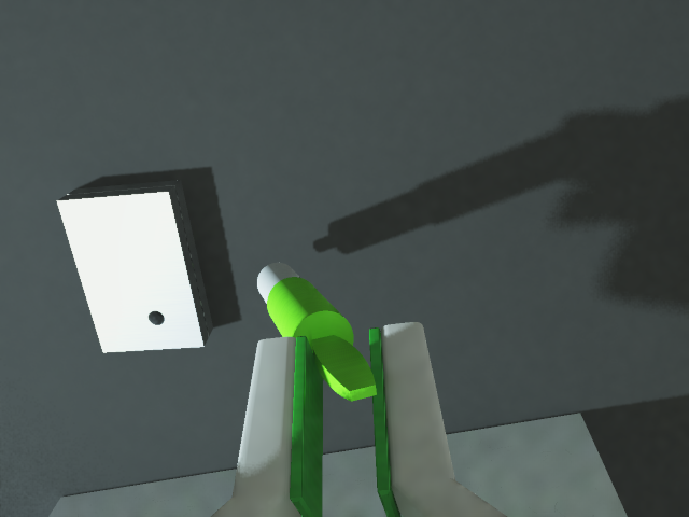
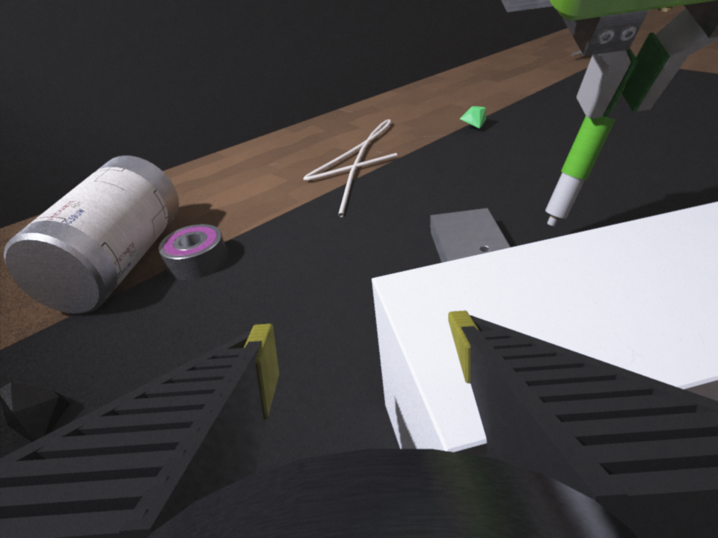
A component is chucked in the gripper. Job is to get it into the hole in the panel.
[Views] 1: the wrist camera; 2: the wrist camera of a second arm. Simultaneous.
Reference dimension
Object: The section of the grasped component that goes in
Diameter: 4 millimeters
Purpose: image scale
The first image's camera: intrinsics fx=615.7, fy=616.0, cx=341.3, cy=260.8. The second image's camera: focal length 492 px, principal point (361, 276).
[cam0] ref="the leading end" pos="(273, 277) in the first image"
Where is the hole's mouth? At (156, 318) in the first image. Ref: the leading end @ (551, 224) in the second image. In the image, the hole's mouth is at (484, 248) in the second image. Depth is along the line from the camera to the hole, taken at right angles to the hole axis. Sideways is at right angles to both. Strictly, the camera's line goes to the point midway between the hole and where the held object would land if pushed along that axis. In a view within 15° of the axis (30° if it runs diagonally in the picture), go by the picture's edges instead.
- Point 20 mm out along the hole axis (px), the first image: (130, 356)
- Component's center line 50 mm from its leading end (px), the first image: (318, 335)
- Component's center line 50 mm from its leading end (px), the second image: (597, 123)
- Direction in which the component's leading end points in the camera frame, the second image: [-0.26, 0.87, 0.43]
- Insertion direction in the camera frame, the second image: [0.10, 0.79, 0.60]
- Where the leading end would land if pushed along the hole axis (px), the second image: (550, 227)
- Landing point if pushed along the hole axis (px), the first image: (274, 274)
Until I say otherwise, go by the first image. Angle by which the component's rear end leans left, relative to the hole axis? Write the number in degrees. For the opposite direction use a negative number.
-11.5
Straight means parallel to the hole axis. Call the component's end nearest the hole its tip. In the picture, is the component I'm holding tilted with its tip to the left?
Yes
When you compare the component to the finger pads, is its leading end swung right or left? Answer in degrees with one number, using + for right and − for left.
-21.8
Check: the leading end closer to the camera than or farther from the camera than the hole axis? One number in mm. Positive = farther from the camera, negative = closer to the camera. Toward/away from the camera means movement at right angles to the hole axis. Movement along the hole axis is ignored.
-30.4
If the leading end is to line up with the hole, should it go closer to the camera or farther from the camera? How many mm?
Farther, 30.4 mm
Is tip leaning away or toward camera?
away
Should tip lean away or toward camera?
toward
